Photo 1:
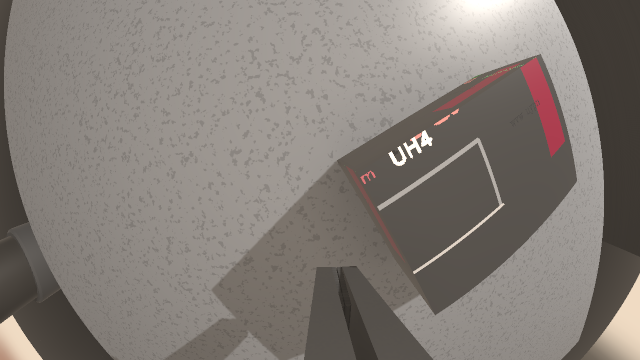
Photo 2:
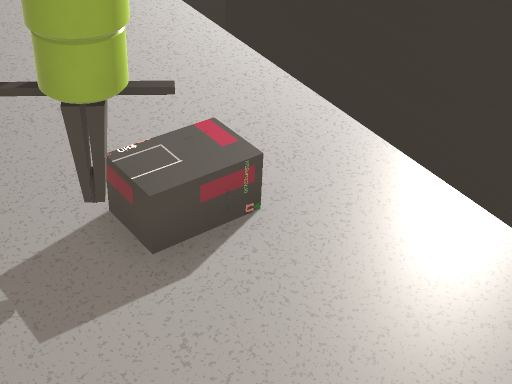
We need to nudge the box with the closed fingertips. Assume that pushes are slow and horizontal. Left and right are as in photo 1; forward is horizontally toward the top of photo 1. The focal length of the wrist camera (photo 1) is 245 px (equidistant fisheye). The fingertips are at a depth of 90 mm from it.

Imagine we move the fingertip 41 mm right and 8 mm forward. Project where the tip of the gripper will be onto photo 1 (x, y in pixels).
[434, 255]

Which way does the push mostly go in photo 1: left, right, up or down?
right

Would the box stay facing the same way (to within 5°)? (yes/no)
no
